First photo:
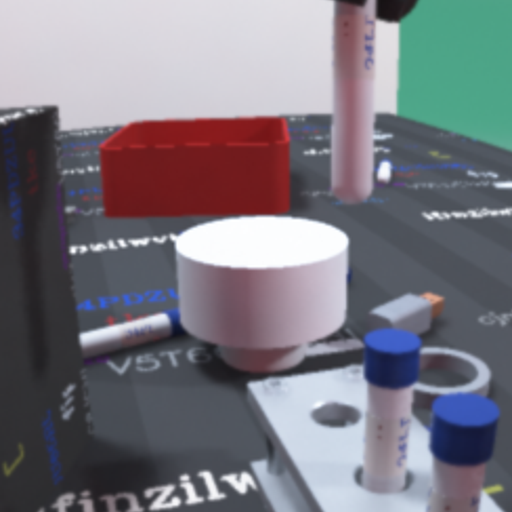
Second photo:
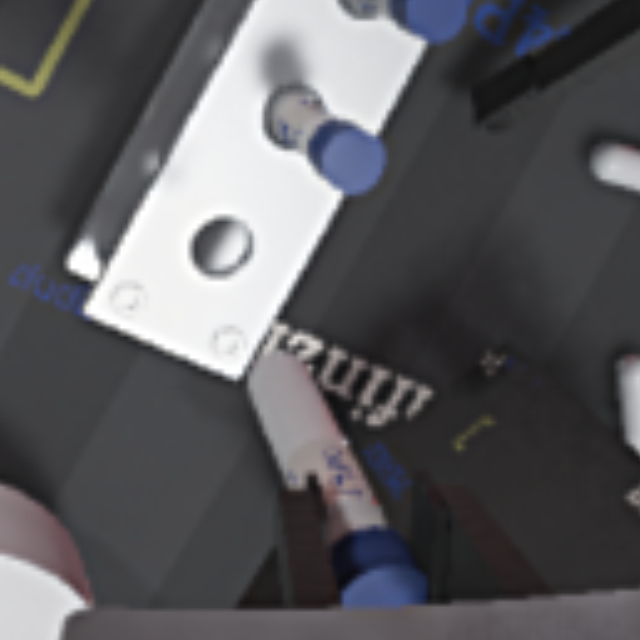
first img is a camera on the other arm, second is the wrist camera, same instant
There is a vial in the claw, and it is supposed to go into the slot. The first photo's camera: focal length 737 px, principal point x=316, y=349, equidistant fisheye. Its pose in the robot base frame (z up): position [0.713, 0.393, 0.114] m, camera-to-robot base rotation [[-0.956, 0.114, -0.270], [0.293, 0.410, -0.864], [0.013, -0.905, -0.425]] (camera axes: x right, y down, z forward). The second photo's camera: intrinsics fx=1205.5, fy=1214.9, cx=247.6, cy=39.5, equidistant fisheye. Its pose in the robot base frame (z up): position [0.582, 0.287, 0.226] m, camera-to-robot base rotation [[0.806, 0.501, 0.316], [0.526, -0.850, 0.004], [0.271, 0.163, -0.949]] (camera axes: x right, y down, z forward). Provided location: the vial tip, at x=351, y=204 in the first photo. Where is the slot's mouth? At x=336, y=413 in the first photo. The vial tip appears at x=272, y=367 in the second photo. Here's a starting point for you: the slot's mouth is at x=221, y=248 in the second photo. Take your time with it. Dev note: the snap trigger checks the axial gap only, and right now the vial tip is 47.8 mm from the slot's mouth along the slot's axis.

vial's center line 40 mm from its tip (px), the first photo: x=354, y=13
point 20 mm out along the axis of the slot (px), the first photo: x=338, y=333
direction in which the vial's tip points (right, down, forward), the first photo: [-0.01, 0.94, 0.34]
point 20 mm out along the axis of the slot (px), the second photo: x=252, y=287
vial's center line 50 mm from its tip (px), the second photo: x=374, y=585
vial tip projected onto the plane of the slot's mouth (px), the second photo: x=194, y=256
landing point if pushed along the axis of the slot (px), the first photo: x=345, y=403

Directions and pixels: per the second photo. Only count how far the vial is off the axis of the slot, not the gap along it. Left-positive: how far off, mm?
5.0 mm

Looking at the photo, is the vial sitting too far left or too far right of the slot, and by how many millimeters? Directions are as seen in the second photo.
Too far left, 5.0 mm

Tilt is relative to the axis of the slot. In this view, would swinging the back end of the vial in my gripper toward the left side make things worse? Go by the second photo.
Yes

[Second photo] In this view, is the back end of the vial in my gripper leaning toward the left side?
Yes

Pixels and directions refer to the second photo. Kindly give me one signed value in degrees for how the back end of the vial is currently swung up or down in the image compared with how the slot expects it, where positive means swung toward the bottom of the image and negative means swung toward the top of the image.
+4°

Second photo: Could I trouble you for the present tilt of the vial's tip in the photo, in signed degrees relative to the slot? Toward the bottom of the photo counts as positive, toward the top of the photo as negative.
-4°

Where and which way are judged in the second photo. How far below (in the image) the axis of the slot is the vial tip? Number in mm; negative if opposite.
+1.2

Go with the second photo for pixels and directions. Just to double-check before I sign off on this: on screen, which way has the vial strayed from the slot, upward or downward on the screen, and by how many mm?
Downward, 1.2 mm

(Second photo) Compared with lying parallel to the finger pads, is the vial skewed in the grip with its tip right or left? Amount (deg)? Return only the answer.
left, 10°

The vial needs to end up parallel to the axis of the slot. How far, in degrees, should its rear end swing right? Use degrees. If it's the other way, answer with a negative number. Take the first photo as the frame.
0

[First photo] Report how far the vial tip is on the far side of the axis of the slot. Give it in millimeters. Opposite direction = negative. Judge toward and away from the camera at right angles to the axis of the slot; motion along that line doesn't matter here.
+4.7
